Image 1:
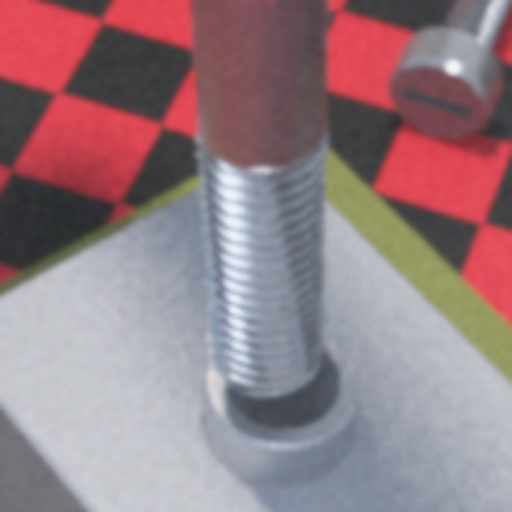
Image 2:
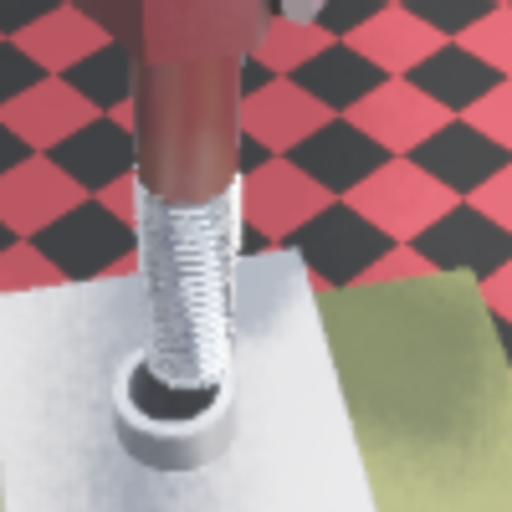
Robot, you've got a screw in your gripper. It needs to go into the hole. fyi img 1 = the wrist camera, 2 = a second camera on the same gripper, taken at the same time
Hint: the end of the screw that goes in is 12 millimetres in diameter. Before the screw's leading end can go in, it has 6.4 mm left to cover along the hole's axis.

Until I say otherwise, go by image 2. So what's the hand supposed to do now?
Swing the screw's upper end 3 deg to the left and 2 deg further from the camera, pivoting on its tip. Shift the screw 2 mm to the left. Then push it straight in.
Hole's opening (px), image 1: [282, 381]
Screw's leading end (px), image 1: [266, 353]
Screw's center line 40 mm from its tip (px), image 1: [261, 82]
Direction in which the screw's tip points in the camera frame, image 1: [-0.01, 0.57, 0.82]
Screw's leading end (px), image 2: [188, 355]
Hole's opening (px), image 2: [173, 385]
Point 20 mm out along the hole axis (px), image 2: [163, 286]
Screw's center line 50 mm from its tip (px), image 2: [186, 62]
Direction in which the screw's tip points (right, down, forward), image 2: [-0.02, 0.60, 0.80]
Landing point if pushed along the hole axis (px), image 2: [191, 385]
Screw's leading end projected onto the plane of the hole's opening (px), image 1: [263, 388]
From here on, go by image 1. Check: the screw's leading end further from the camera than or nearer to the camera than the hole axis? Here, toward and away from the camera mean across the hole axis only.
Nearer
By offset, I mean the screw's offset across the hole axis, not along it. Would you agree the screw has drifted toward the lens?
Yes
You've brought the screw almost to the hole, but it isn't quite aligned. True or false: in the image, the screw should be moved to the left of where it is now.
False
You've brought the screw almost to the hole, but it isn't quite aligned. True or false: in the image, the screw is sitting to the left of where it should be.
True
